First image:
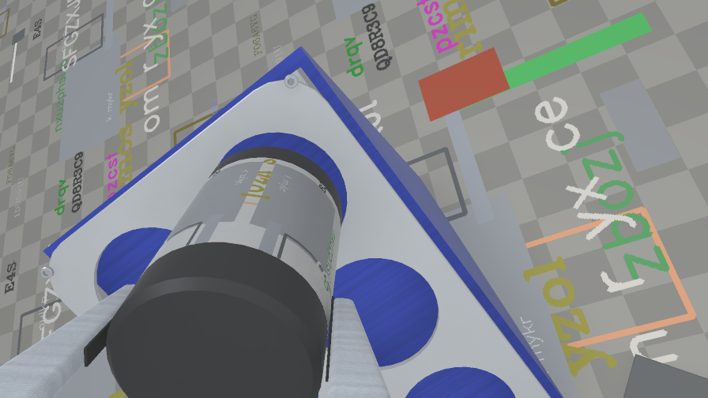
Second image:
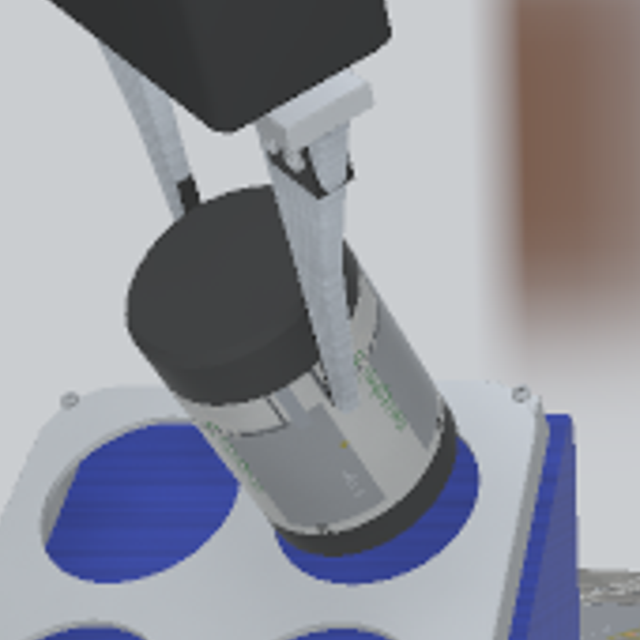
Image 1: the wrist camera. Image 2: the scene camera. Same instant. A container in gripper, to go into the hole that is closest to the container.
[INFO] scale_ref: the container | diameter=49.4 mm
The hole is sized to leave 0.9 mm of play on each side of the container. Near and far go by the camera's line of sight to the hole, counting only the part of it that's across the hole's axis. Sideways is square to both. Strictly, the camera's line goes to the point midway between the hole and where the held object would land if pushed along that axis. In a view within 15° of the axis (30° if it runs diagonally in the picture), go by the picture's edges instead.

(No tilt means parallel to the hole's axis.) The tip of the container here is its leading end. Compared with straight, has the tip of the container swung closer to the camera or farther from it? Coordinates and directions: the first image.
closer
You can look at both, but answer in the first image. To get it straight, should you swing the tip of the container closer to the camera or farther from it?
farther
